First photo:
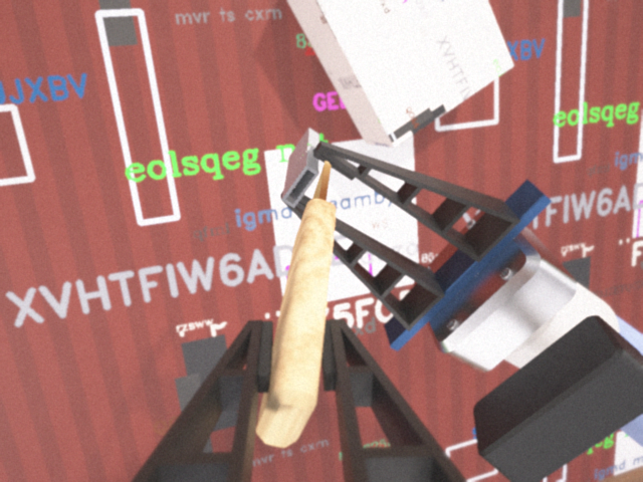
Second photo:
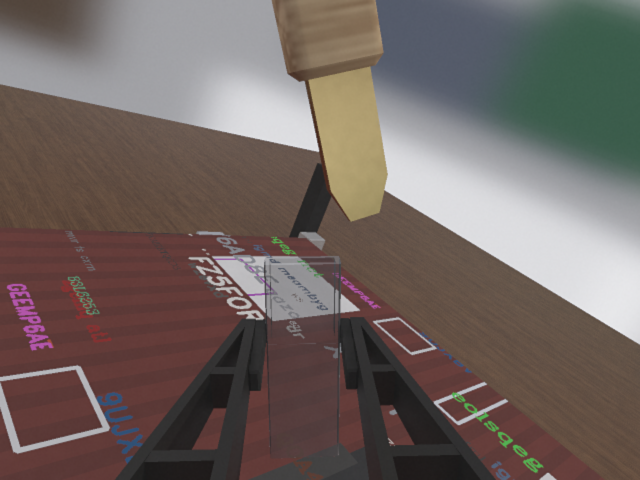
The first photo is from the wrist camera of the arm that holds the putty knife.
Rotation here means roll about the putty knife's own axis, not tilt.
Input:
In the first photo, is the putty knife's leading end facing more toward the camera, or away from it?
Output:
away

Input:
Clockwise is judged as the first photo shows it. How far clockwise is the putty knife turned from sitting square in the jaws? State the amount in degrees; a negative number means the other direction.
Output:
15
